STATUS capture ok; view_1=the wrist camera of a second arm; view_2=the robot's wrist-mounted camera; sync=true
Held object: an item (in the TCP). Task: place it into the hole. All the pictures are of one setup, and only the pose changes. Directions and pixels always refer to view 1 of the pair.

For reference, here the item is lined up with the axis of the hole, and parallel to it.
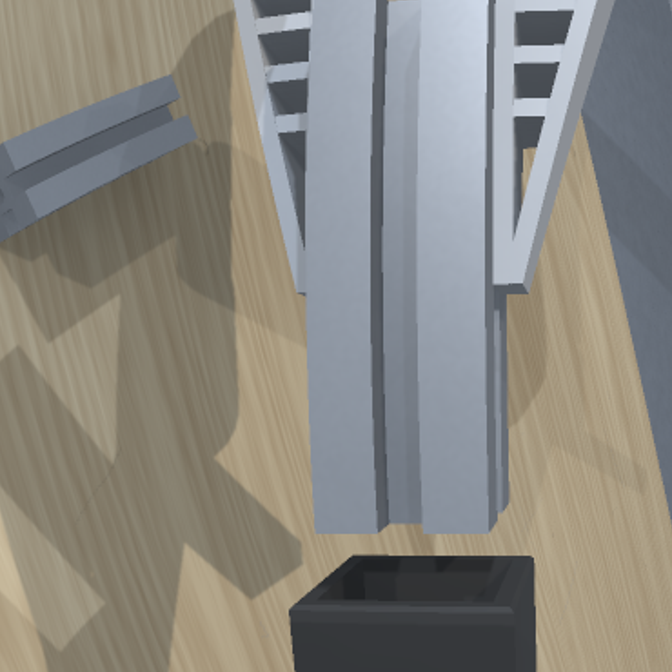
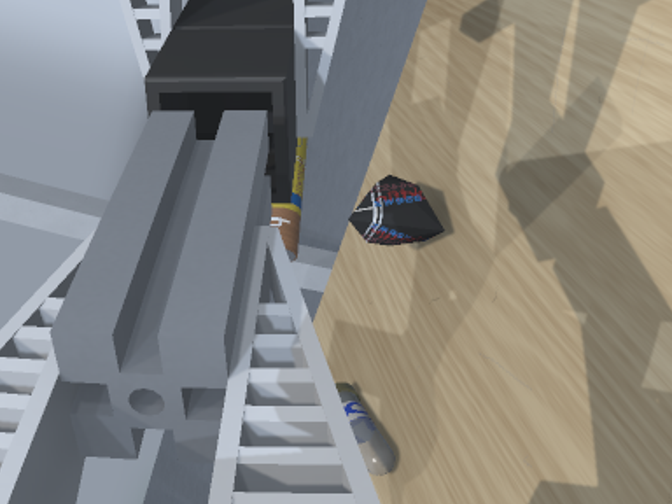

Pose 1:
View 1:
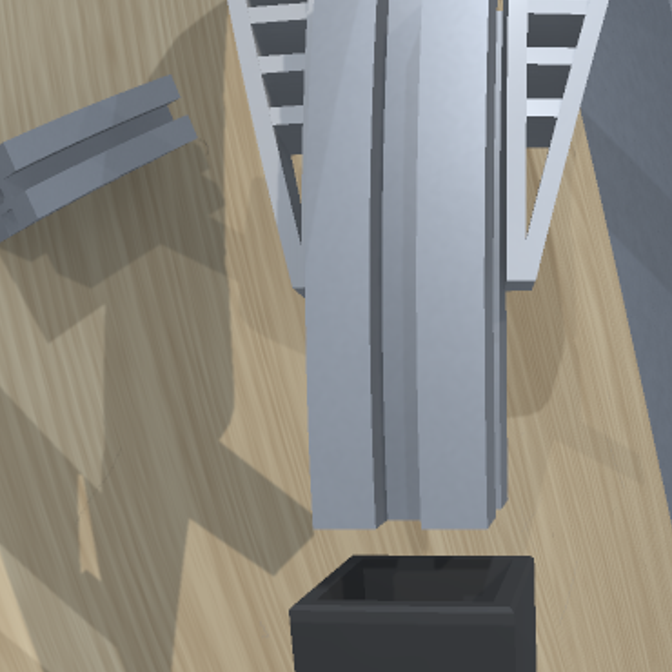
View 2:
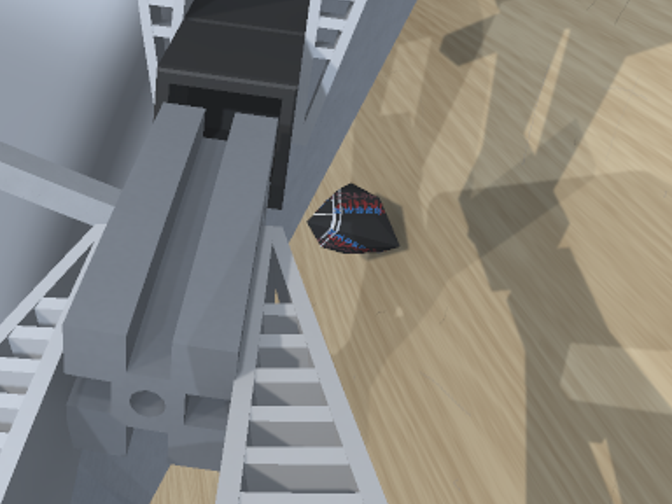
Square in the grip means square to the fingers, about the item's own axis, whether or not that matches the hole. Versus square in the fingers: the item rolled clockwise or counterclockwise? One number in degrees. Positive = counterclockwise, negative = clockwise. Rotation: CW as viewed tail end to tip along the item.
-9
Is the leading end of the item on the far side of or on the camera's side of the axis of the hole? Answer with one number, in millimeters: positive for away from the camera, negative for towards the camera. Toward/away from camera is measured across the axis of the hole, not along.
0
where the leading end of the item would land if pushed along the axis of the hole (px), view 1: [419, 578]

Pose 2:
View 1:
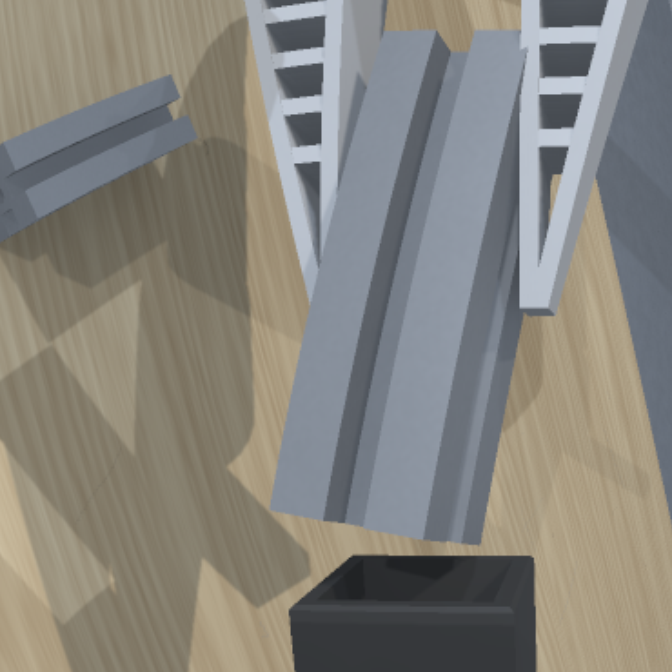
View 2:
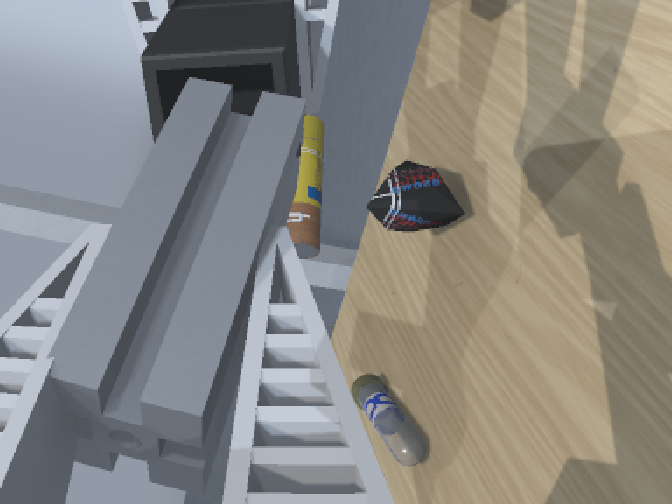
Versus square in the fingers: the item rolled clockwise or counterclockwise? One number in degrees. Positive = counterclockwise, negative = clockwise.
-7
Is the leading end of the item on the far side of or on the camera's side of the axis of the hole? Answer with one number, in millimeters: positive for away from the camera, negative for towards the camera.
1
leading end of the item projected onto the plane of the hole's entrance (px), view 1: [381, 577]
